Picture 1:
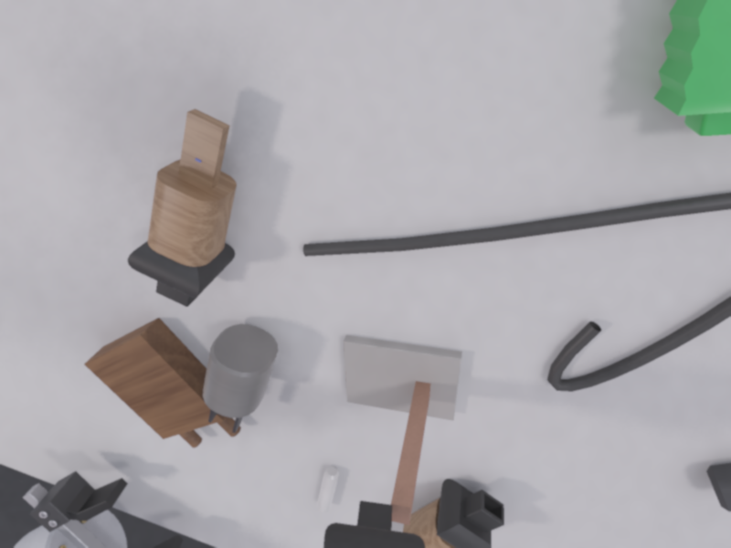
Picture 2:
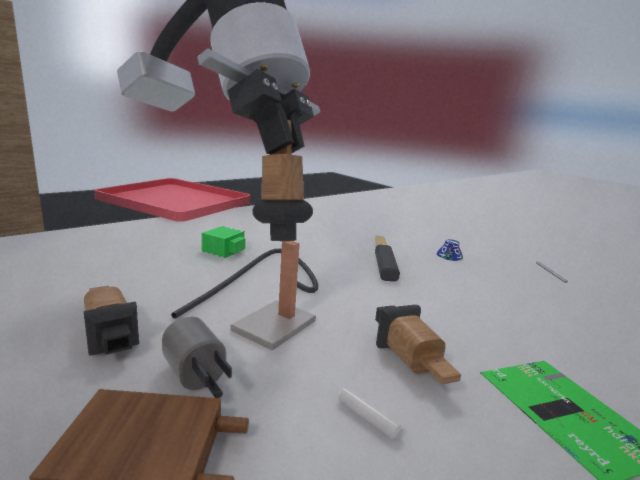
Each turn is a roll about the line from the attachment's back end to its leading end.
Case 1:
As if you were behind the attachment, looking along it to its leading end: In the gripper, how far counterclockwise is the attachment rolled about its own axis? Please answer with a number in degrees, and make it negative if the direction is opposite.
-5
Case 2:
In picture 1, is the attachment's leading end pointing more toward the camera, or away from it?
Away
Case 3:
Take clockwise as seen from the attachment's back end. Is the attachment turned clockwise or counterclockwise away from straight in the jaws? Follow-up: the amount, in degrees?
5° clockwise
